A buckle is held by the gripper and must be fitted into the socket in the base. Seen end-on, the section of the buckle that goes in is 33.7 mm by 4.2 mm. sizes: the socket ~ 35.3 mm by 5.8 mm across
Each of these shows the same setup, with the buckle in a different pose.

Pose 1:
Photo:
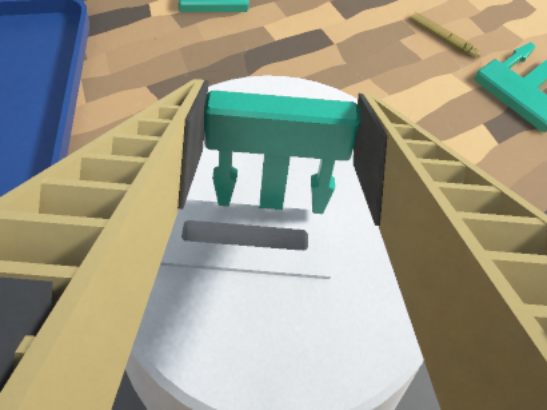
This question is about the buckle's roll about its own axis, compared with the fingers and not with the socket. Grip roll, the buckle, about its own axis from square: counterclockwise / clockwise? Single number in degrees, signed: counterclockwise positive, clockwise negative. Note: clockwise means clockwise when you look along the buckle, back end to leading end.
0
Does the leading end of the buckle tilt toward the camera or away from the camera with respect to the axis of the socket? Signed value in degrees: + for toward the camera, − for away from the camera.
0
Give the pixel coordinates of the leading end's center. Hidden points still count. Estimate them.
[271, 202]
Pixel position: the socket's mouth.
[245, 235]
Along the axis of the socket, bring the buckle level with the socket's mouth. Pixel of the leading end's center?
[270, 210]

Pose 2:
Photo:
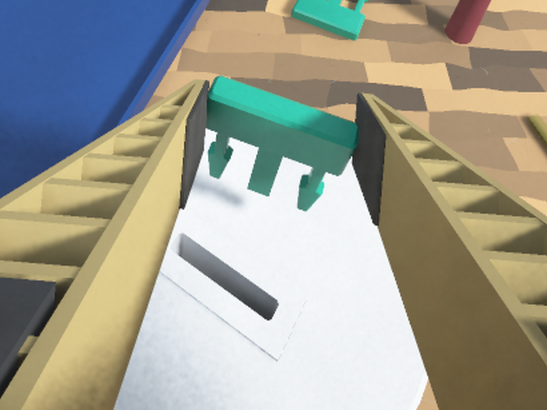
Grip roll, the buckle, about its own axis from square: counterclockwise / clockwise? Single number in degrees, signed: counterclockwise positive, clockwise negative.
-13
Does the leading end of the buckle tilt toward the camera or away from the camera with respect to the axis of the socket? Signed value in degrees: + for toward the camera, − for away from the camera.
-1
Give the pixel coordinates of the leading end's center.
[259, 186]
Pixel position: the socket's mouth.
[223, 274]
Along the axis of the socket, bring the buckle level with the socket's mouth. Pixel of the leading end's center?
[254, 214]
